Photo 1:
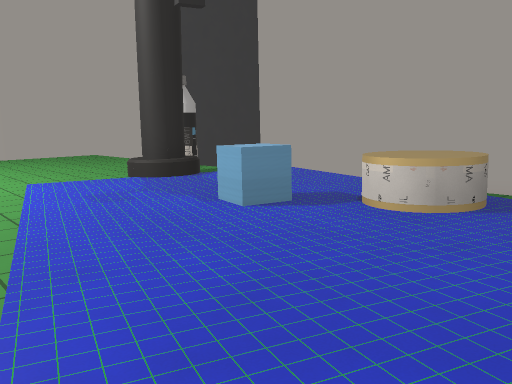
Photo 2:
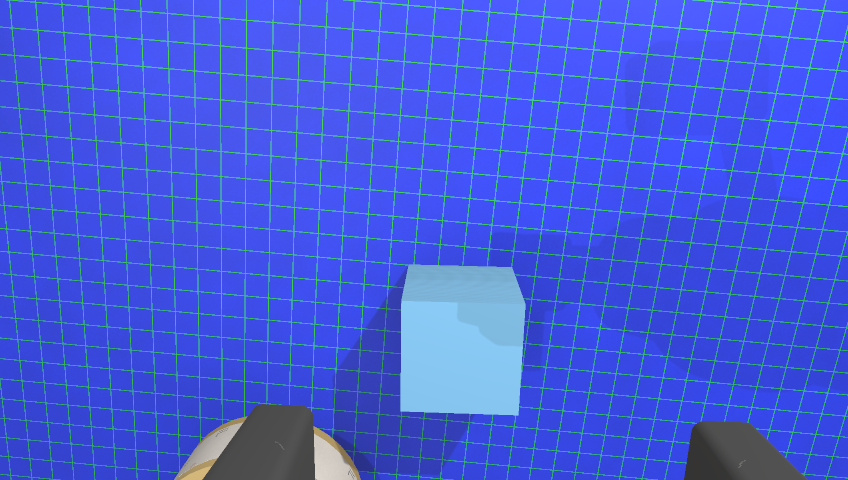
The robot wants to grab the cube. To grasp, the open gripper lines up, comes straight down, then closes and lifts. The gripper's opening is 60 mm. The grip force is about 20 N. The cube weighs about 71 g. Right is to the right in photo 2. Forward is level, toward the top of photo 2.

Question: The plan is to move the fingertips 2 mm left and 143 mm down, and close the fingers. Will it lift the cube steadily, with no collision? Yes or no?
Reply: No
